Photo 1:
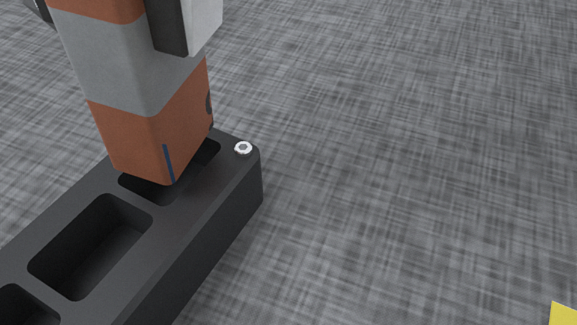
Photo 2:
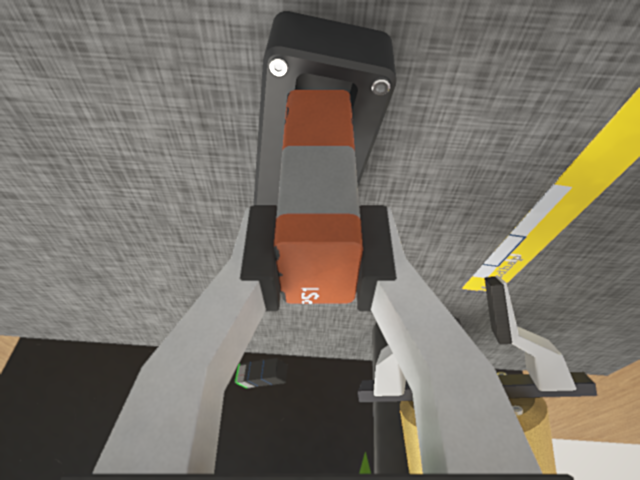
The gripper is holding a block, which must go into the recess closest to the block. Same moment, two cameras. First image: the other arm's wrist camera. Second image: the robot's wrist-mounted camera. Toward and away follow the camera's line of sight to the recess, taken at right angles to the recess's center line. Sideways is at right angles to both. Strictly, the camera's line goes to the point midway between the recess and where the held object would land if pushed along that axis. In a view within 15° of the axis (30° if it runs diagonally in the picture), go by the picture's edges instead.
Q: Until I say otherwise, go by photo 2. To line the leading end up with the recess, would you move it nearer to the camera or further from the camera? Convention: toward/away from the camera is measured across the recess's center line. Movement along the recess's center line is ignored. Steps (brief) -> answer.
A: Photo 2: leading end at (318, 127), recess at (320, 115)
Photo 1: leading end at (166, 143), recess at (170, 162)
Let g be the gap along the axis, d the offset away from photo 2's camera, and s the offset to the right in photo 2
s ≈ -0.3 mm
In photo 2 it looks 4.1 mm out along the axis: 0.59 g + 0.81 d = 4.1
In photo 1 it looks 6.2 mm out along the axis: 0.69 g - 0.5 d - 0.53 s = 6.2
Solving: g = 8.1 mm, d = -0.9 mm
Answer: further
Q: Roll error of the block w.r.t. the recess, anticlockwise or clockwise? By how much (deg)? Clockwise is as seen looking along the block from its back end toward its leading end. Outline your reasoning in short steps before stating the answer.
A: Across its leading end, its midline runs from (290, 127) to (347, 127)
Matched to the recess, that would run from (290, 123) to (346, 131)
So it's rolled about 10° anticlockwise
Answer: anticlockwise, 10°
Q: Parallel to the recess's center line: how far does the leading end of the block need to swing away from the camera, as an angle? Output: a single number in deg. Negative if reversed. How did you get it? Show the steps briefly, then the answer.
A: If it were straight, the block would be seen about 38° from end-on
It's seen about 37° from end-on
Its back end leans 38 - 37 = 1° nearer to the camera, so its leading end points further from the camera
Answer: -1
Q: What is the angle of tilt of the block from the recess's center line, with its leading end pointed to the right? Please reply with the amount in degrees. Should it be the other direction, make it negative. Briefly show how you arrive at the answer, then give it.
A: Leading end at (318, 127)
50 mm back along its center line: (318, 240)
If it were straight, that would be at (309, 240)
The difference has a component of 9.4 px to the right
At about 3.58 px/mm, that's 9.4 / 3.58 = 2.6 mm
Its back end leans asin(2.6 / 50) = 3° that way, so its leading end points to the left
Answer: -3
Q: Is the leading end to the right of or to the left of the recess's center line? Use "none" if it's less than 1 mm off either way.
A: none
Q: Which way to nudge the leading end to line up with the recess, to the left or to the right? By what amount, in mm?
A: right, 0.3 mm
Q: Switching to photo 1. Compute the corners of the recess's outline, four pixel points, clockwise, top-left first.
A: (113, 181), (175, 123), (224, 144), (165, 209)
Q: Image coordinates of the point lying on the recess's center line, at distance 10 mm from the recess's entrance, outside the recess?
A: (164, 141)
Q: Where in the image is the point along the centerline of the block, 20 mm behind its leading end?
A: (153, 95)
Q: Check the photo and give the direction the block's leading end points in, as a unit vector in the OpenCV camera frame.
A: [-0.04, 0.65, 0.76]
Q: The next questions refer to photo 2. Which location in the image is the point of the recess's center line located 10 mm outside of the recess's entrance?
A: (319, 132)
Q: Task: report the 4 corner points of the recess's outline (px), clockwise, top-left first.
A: (297, 71), (360, 83), (340, 151), (286, 142)
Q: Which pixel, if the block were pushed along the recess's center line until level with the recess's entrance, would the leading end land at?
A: (320, 113)
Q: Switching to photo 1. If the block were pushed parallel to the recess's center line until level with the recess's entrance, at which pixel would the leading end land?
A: (171, 160)
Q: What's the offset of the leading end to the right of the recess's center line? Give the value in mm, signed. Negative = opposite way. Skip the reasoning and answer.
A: 0.4
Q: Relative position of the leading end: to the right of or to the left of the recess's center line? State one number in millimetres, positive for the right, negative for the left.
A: 0.4
